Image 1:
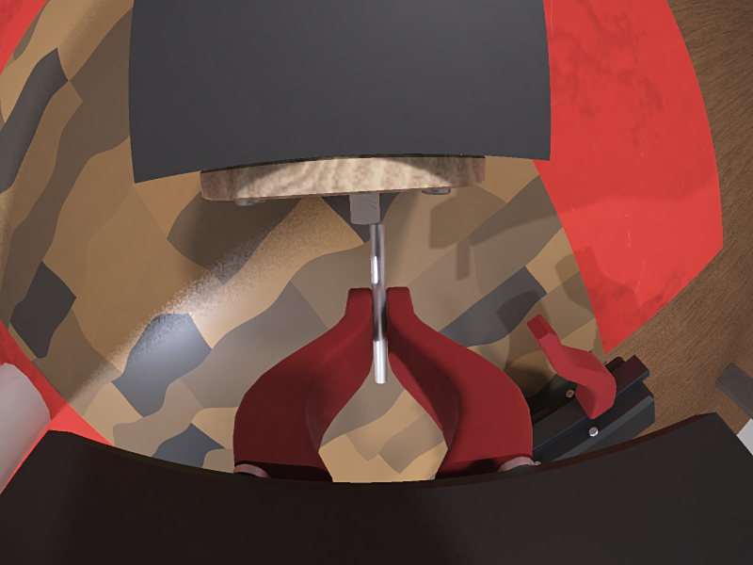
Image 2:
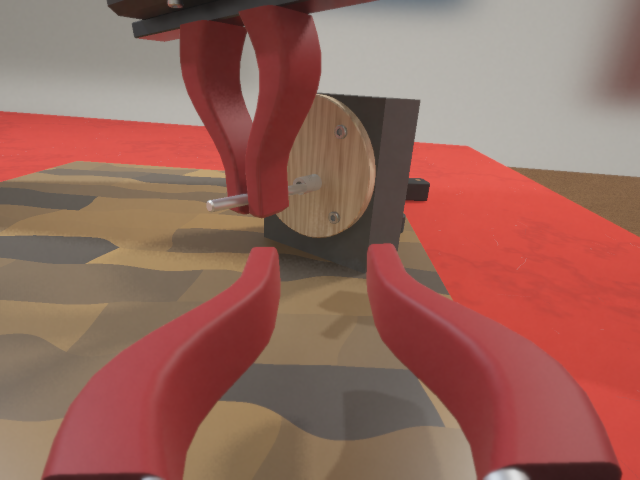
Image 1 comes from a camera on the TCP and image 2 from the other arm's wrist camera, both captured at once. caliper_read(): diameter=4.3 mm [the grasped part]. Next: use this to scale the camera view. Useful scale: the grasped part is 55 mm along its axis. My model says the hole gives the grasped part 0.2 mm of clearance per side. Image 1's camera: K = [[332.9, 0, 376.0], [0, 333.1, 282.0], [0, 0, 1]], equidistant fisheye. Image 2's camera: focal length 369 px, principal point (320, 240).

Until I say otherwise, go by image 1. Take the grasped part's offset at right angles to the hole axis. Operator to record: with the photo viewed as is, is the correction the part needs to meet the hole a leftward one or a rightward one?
Leftward

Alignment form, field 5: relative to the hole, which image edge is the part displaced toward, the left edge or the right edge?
Right edge

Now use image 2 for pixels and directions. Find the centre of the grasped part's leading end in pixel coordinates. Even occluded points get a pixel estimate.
(304, 187)

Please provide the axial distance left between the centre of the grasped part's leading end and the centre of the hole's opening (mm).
0 mm

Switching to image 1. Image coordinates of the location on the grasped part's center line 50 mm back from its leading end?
(381, 370)

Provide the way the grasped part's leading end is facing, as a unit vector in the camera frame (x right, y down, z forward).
[-0.03, -0.94, -0.34]

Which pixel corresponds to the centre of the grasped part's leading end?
(376, 221)

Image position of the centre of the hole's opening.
(365, 221)

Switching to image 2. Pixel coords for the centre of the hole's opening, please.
(299, 186)

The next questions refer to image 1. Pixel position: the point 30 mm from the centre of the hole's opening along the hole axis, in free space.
(369, 315)

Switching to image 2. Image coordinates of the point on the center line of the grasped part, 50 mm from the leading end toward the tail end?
(219, 204)

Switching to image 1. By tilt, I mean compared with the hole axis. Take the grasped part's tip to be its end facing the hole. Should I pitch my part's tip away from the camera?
No.

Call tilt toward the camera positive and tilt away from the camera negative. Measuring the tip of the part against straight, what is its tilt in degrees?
-2°

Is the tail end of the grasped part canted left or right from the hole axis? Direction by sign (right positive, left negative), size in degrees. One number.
0

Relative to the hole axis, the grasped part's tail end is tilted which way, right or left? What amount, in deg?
0 degrees

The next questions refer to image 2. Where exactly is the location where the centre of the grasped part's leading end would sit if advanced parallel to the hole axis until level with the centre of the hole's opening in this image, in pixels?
(304, 187)

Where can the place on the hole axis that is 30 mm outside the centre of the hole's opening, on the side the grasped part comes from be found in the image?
(253, 198)

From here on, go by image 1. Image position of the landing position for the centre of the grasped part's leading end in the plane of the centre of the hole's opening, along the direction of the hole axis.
(376, 220)

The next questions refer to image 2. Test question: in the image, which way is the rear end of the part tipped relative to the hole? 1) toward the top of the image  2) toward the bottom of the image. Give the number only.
1
